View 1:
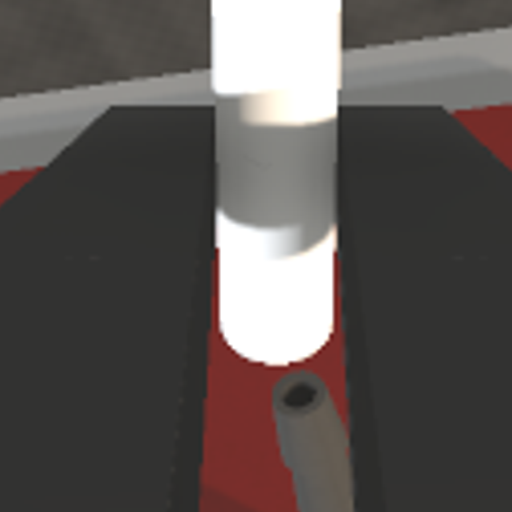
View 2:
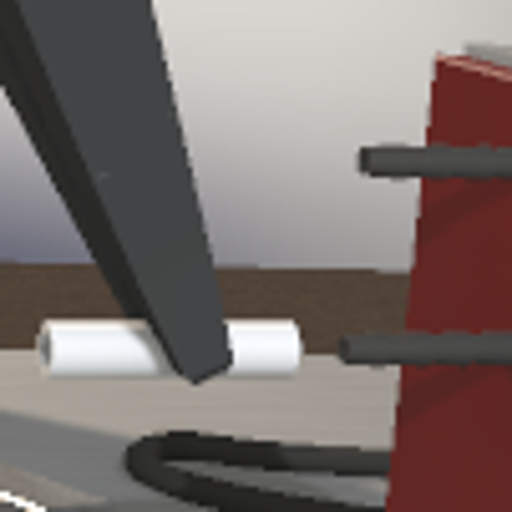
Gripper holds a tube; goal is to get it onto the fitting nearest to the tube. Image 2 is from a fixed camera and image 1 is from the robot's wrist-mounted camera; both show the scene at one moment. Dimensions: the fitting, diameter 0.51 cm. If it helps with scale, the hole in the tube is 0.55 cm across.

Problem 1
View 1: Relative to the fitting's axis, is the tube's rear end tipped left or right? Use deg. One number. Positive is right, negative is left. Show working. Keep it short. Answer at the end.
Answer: Leading end at (276, 322)
20 mm back along its center line: (276, 109)
If it were straight, that would be at (216, 122)
The difference has a component of 61.3 px right
At about 16.02 px/mm, that's 61.3 / 16.02 = 3.8 mm
Its rear end leans asin(3.8 / 20) = 11° that way, so its leading end points left
Answer: 11
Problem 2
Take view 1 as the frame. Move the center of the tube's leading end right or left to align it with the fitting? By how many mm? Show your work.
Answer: Leading end at (276, 322), fitting at (298, 393)
Gap along the axis ≈ 8.3 mm
Pushed straight on, it lands at (298, 395)
Its miss has a component of 1.1 px left
Scale that way ≈ 14.04 px/mm
Offset = 1.1 / 14.04 = 0.1 mm
Answer: right, 0.1 mm
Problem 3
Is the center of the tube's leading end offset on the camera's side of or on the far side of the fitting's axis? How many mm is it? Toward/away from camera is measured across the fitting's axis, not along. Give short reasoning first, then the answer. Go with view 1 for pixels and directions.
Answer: View 1: leading end at (276, 322), fitting at (298, 393)
View 2: leading end at (292, 349), fitting at (343, 349)
Let g be the gap along the axis, d the offset away from view 1's camera, and s the offset to the right in view 1
s ≈ -0.1 mm
In view 1 it looks 5.0 mm out along the axis: 0.61 g + 0.79 d = 5.0
In view 2 it looks 7.1 mm out along the axis: 0.86 g - 0.01 d + 0.51 s = 7.1
Solving: g = 8.3 mm, d = -0.1 mm
Answer: camera's side, 0.1 mm
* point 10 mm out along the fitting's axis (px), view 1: (272, 305)
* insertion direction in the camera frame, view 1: [0.19, 0.74, 0.65]
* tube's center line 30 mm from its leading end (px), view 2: (85, 350)
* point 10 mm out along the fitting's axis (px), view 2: (281, 349)
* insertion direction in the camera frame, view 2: [0.91, -0.01, 0.41]
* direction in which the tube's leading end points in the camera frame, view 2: [0.97, -0.01, 0.23]
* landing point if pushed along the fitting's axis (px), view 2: (343, 348)
